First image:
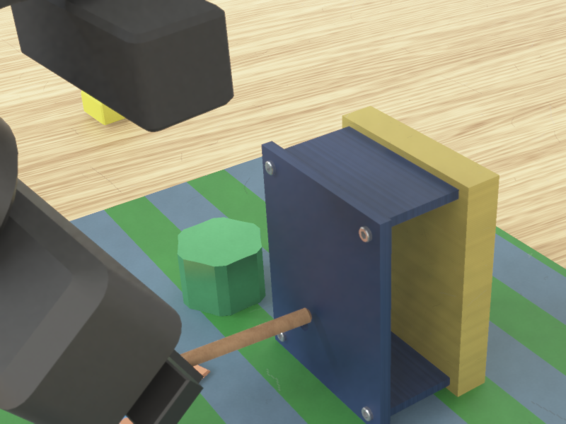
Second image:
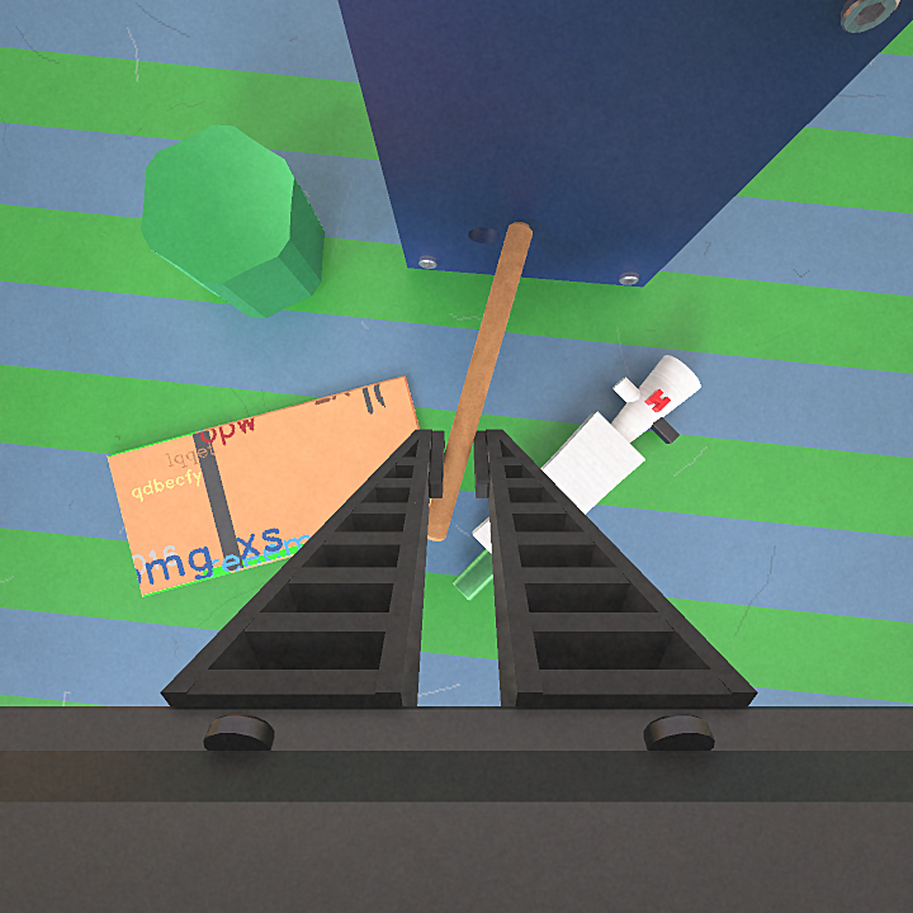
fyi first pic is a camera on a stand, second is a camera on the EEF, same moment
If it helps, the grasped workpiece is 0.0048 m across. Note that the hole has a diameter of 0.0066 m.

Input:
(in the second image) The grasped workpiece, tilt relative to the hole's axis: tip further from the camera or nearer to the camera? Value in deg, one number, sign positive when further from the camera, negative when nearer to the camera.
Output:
-5
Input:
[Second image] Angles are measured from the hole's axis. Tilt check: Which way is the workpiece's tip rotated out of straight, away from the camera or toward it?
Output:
The tip is rotated 5° toward the camera.
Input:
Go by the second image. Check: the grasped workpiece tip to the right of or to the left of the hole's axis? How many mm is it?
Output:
7.2 mm right
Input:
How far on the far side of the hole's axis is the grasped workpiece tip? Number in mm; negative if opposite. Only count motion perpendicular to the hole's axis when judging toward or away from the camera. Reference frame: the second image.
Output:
-7.4
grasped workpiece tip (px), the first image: (309, 314)
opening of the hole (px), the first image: (302, 321)
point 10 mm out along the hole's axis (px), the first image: (276, 333)
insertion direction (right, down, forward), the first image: [0.84, -0.32, 0.45]
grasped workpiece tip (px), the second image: (521, 226)
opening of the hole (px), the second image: (484, 235)
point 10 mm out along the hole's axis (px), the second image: (480, 283)
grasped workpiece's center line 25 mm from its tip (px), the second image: (485, 354)
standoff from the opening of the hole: 1.5 mm
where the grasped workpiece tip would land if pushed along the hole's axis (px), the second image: (522, 218)
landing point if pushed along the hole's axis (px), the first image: (313, 312)
